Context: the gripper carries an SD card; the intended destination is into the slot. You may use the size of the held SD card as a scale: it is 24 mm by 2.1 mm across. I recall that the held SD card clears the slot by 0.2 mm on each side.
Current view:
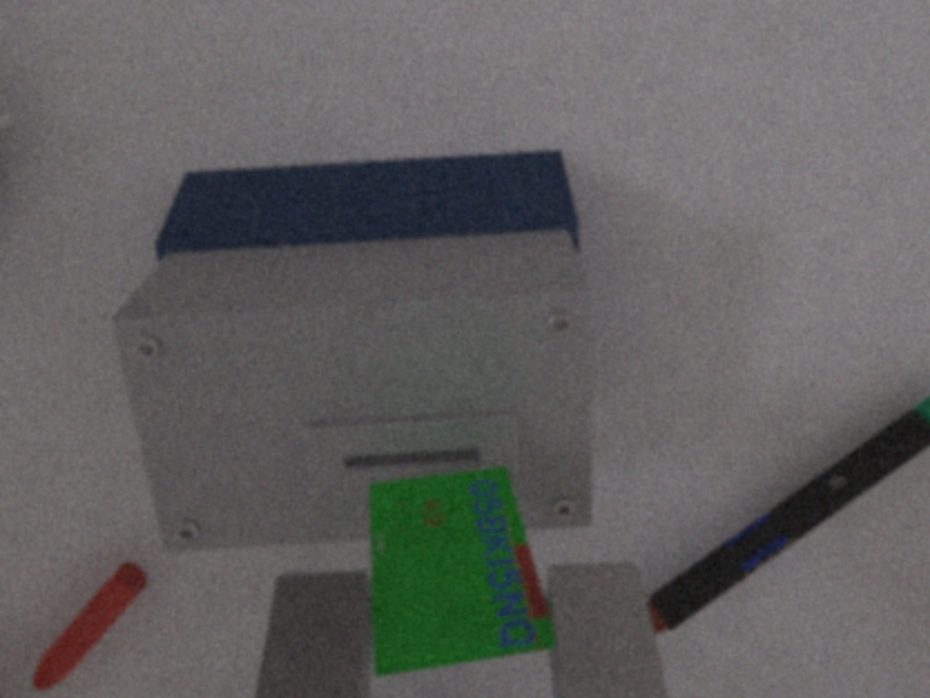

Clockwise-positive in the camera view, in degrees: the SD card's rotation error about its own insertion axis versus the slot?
2°

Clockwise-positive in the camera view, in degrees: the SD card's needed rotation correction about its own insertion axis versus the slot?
-2°

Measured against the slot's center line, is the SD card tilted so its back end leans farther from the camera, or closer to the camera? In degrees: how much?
1° closer

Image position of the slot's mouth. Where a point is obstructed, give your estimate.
(412, 460)

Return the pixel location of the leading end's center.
(438, 478)

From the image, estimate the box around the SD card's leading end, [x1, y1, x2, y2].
[368, 465, 506, 492]

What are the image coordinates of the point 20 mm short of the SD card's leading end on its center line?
(454, 578)

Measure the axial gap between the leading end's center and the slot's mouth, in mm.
4

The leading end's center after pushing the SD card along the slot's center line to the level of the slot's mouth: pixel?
(438, 461)

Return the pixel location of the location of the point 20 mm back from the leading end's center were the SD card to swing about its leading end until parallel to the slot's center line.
(437, 580)
